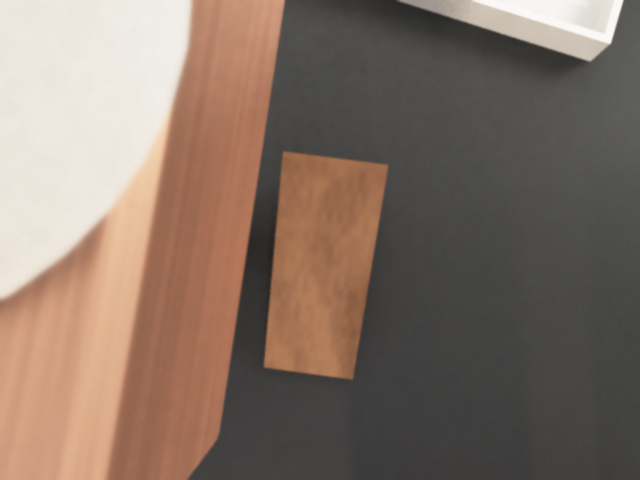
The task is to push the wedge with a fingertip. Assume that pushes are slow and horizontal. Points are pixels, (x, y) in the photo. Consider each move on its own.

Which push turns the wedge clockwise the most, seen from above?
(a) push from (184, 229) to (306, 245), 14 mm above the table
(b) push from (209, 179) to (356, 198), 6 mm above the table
(b)

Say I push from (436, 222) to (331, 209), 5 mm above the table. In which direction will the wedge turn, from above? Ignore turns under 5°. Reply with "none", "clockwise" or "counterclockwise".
counterclockwise

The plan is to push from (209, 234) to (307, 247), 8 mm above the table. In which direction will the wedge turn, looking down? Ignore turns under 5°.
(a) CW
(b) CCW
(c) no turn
c

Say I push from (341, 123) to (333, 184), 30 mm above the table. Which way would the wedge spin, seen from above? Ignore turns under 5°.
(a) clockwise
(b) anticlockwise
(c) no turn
c

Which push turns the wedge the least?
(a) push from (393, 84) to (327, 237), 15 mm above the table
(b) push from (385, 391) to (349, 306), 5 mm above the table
(a)

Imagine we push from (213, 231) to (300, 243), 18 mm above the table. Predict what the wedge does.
It slides along with almost no turn.
